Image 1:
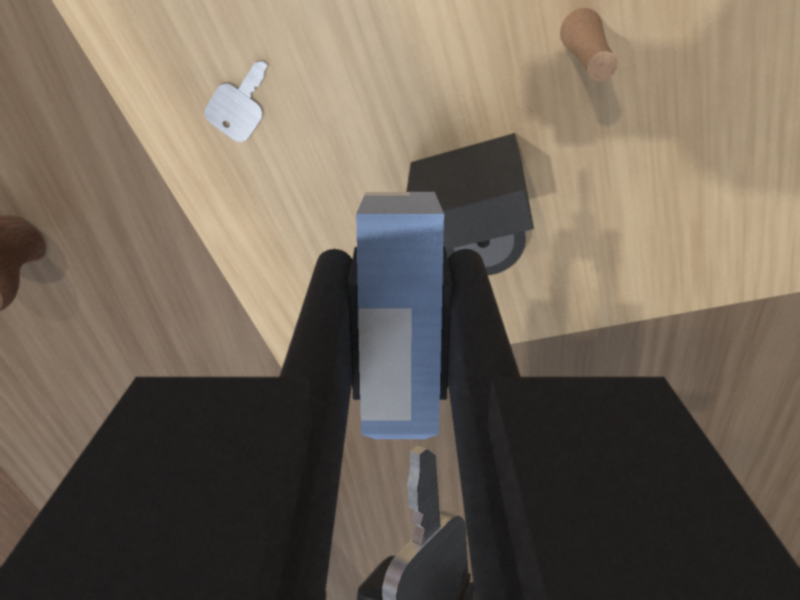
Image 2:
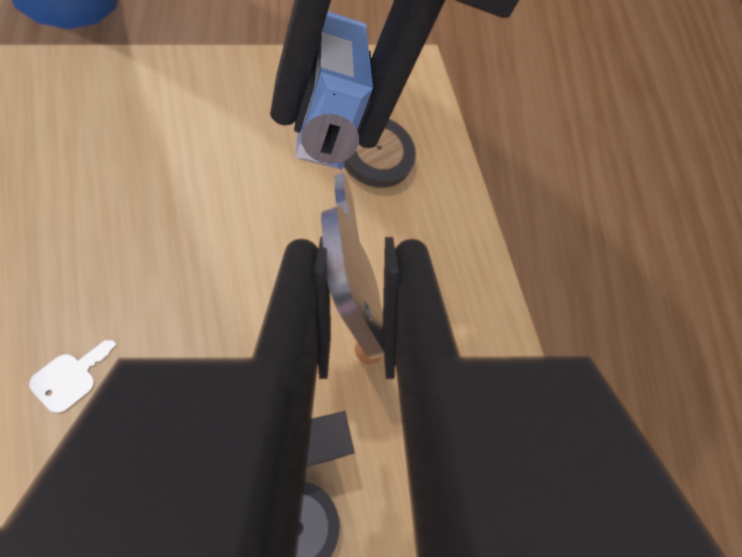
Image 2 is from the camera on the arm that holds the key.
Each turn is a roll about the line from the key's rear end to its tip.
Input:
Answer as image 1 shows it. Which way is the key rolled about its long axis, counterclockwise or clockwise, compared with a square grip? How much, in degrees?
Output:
20° clockwise
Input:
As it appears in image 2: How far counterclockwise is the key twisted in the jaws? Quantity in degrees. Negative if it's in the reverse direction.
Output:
+20
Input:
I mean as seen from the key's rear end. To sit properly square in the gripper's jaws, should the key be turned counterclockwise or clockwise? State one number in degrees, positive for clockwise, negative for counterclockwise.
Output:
+20
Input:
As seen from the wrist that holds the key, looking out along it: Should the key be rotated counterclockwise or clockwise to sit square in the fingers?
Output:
Clockwise
